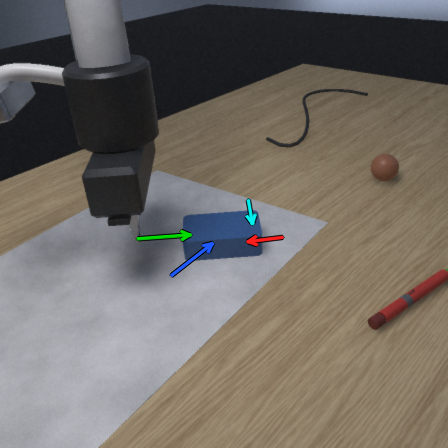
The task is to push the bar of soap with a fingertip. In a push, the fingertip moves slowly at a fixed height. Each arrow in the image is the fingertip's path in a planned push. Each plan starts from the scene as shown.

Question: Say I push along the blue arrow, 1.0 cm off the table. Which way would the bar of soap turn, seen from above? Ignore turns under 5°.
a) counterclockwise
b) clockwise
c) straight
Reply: b

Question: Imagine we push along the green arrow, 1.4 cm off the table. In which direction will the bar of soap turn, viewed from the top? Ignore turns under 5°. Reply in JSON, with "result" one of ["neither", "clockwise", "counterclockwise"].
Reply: {"result": "neither"}
